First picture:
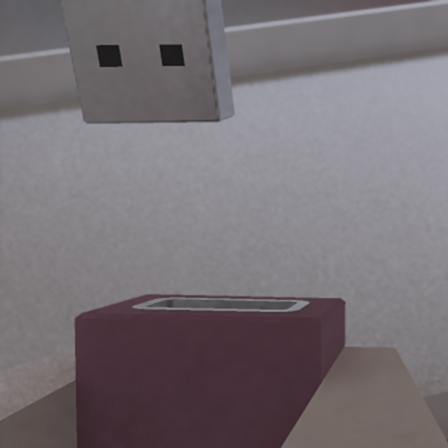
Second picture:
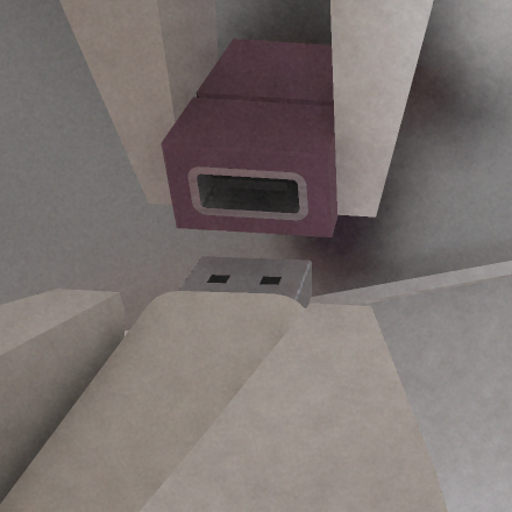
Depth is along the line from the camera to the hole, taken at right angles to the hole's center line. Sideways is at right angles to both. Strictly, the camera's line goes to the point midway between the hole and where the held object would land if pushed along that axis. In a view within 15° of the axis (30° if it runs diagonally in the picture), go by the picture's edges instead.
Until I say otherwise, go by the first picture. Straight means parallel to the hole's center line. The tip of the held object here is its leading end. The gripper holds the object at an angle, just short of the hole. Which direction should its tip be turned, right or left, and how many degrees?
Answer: Left, 7 degrees
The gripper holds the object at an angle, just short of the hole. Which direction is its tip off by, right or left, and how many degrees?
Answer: Right, 7 degrees
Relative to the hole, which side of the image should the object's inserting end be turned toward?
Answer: Left
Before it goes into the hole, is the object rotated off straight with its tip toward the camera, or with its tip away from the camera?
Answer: It's rotated with its tip away from the camera.
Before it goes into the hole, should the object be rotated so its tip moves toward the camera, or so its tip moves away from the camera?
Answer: It should be rotated so its tip moves toward the camera.
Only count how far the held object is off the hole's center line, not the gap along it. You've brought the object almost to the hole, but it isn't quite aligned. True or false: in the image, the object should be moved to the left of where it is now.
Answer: False
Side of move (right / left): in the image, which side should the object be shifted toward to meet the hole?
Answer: Right
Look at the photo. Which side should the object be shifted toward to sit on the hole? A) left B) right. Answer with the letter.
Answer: B
